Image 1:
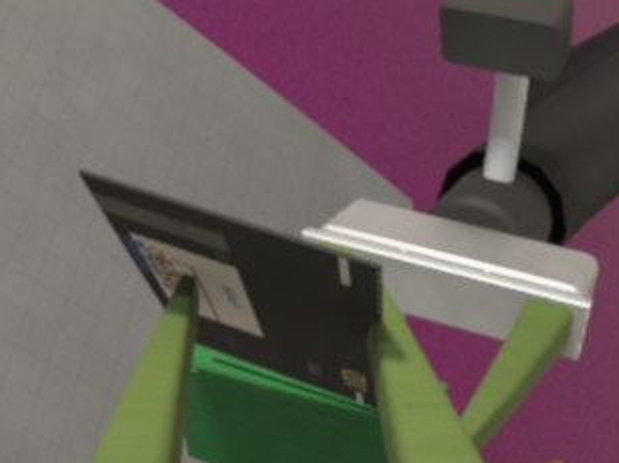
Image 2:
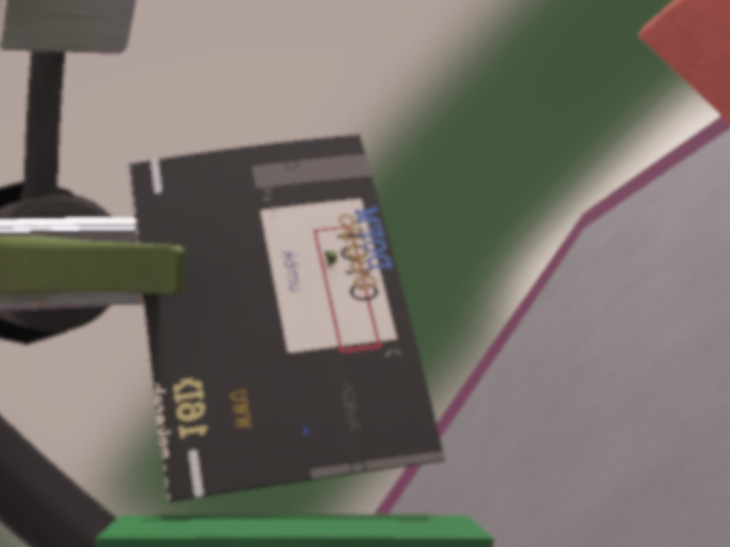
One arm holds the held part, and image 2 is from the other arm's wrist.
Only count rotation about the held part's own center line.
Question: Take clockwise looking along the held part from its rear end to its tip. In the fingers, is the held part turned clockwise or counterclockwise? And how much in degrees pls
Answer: 23.7 deg clockwise

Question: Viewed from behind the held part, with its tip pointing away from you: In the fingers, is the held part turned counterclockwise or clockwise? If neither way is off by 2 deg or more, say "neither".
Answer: Clockwise
